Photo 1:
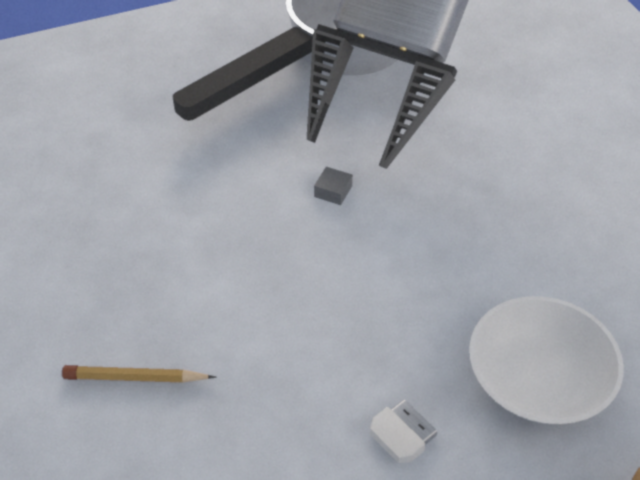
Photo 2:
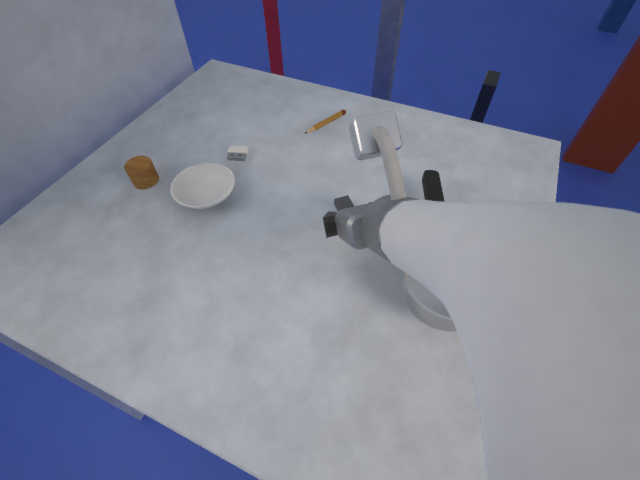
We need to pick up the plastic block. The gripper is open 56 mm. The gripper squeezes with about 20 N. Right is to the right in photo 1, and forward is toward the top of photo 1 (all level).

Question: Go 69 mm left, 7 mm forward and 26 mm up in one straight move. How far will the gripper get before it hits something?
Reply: All the way
